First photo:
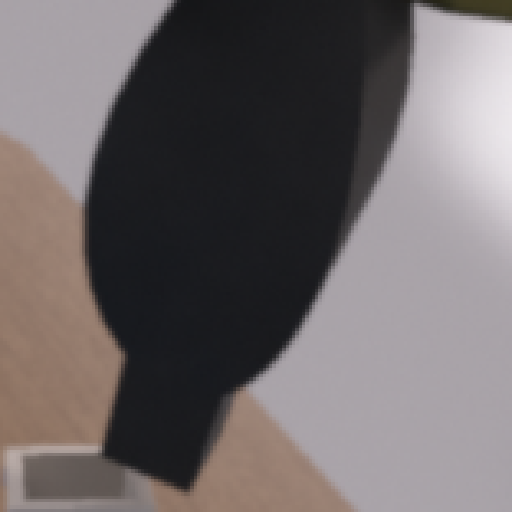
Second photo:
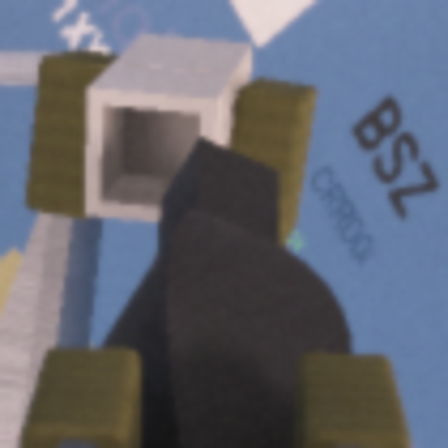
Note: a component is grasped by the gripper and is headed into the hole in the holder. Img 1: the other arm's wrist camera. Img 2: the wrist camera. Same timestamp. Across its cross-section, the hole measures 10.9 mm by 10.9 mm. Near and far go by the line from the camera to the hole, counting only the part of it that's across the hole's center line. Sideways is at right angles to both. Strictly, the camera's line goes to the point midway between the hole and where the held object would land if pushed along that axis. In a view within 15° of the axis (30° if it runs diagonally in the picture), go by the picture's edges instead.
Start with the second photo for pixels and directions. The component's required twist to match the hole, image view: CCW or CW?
CCW
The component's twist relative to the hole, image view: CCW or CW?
CW
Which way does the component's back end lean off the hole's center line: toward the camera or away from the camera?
away
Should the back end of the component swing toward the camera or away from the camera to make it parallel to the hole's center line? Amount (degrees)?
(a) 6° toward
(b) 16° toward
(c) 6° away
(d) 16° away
b
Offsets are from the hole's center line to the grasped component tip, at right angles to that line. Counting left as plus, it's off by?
-7.9 mm
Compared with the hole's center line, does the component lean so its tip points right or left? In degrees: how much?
left, 16°
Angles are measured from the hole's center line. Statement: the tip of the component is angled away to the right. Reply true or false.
false
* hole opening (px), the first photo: (76, 475)
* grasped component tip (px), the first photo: (161, 447)
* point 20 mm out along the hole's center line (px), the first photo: (79, 278)
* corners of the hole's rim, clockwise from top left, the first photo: (21, 454), (125, 452), (136, 498), (24, 500)
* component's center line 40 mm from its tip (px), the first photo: (276, 63)
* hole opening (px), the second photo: (149, 158)
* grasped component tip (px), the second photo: (219, 183)
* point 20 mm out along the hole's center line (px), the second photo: (116, 206)
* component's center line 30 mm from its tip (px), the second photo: (214, 371)
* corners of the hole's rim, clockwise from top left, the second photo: (102, 104), (201, 113), (196, 211), (100, 201)
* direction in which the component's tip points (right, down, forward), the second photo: [0.00, -0.72, 0.69]
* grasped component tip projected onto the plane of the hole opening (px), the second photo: (223, 175)
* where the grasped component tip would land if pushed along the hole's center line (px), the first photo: (159, 478)
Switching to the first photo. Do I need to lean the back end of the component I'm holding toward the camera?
No.
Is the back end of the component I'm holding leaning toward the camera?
Yes.
